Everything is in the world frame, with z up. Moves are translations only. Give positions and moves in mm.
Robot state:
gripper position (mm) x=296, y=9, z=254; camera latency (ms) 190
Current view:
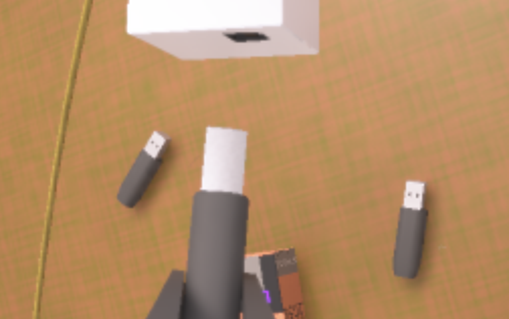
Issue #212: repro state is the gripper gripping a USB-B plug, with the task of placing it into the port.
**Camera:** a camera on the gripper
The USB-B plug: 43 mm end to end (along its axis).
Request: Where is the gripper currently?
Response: x=296, y=9, z=254
